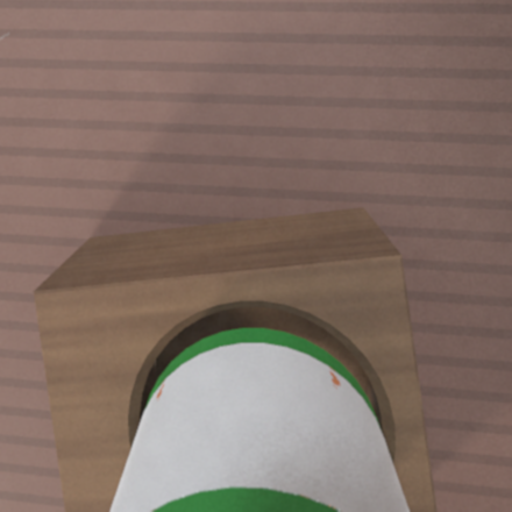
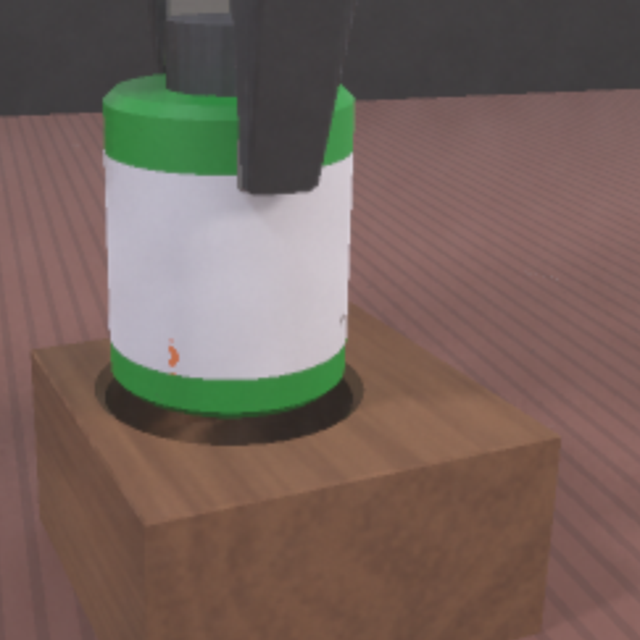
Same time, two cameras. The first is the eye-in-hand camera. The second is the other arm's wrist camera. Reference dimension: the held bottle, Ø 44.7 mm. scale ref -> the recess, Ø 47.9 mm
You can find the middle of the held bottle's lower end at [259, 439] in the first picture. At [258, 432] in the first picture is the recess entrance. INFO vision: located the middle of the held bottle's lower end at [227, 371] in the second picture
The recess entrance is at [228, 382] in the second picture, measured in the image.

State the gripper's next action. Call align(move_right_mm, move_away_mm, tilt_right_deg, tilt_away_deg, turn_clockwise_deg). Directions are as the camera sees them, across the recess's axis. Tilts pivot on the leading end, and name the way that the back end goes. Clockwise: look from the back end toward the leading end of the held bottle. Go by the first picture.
align(-0.2, 0.2, 0, 0, 0)
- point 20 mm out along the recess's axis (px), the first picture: [257, 508]
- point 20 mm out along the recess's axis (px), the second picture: [228, 285]
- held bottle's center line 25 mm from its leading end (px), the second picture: [227, 247]
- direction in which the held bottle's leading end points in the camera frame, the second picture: [0.01, 0.95, 0.30]
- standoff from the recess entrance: 2.4 mm
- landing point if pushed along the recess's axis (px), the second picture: [227, 382]
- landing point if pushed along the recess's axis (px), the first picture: [259, 431]
